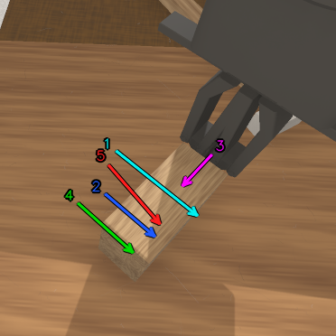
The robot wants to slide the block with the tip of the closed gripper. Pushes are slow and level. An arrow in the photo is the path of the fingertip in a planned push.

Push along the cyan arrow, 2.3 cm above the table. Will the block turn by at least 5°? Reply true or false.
true
